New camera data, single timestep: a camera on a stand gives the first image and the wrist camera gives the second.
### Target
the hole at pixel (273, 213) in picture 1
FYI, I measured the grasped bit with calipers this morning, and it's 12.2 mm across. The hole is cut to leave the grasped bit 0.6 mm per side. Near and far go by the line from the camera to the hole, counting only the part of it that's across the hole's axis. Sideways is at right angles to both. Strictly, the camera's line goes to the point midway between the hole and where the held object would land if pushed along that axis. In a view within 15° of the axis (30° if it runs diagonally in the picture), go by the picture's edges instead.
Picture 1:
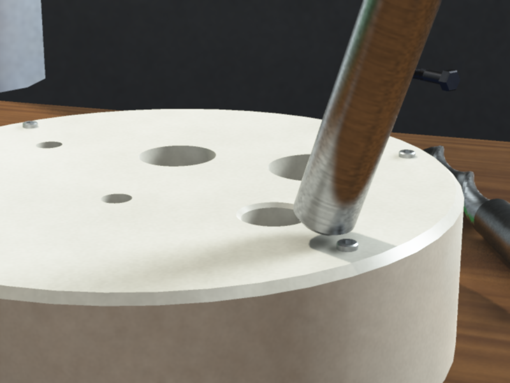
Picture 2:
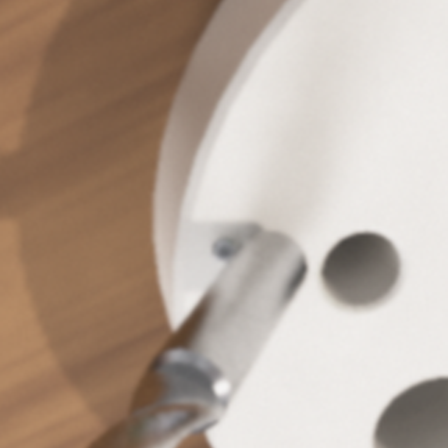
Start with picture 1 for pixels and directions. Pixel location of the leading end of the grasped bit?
[322, 219]
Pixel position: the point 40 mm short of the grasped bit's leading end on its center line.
[390, 31]
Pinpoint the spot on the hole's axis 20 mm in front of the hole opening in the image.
[273, 116]
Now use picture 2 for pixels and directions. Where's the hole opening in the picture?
[362, 271]
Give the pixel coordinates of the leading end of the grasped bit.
[272, 264]
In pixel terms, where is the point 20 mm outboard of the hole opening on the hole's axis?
[390, 318]
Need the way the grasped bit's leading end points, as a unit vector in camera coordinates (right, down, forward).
[0.37, -0.47, 0.80]
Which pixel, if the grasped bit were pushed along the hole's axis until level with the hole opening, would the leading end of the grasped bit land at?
[268, 257]
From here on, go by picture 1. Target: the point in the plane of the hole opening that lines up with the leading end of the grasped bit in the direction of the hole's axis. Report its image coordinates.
[322, 236]
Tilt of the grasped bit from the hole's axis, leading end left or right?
Left
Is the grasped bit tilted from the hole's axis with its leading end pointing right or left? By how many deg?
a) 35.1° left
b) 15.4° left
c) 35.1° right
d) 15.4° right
b
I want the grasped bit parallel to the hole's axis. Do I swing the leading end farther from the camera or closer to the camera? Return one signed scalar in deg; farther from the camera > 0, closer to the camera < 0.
-16.0
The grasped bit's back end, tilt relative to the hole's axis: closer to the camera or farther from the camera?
Closer
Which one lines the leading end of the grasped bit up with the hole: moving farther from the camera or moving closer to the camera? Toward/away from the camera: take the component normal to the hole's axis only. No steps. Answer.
Farther
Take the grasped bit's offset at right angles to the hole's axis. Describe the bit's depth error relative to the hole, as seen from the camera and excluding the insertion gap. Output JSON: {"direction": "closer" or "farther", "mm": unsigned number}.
{"direction": "closer", "mm": 13}
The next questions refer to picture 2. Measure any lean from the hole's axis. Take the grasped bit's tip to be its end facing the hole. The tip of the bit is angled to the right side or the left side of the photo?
It is angled to the right side.
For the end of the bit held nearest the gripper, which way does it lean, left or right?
left
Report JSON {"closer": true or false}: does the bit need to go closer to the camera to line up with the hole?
{"closer": false}
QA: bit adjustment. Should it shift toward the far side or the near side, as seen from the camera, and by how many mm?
Far side, 10 mm
